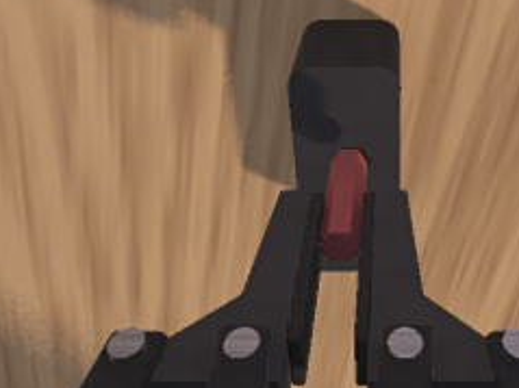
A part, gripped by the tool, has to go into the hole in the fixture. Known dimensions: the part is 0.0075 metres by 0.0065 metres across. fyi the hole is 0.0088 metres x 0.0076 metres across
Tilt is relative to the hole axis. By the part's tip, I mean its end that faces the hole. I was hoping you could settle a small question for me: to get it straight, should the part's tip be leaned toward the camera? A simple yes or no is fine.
Yes
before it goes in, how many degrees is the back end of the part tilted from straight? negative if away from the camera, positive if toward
+4°
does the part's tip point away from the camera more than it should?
yes
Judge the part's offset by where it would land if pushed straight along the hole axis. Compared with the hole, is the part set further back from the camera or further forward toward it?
Further forward
